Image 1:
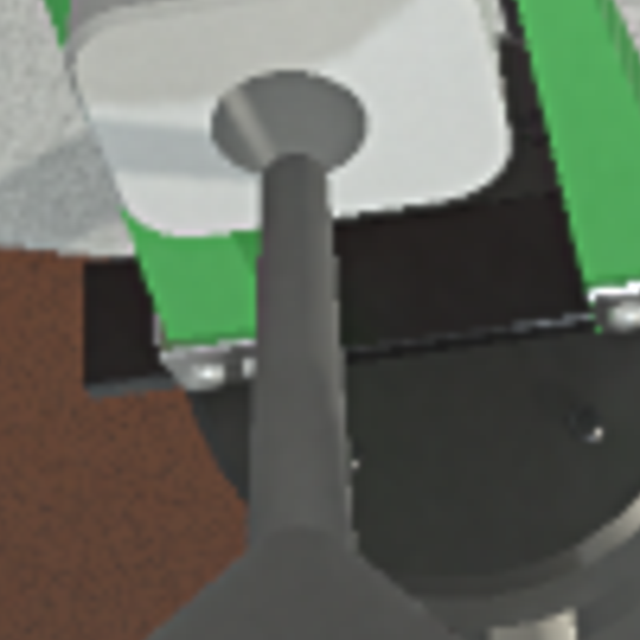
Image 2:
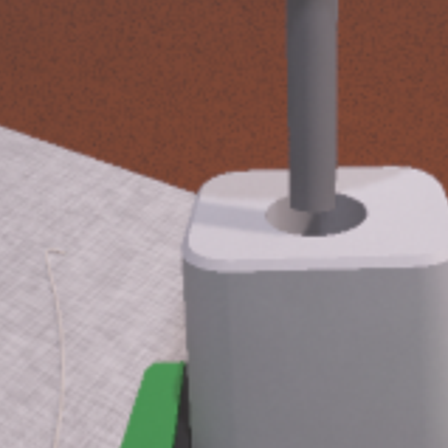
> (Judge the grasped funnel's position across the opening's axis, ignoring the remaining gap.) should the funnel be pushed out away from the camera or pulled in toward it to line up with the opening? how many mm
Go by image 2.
pushed out away from the camera, 4.2 mm
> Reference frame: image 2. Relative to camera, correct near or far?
Far
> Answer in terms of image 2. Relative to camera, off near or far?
Near
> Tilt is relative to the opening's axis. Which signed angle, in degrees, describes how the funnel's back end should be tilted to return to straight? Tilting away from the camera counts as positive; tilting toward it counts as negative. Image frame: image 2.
-11°
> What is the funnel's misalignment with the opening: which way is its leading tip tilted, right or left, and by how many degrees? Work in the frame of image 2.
Left, 2 degrees
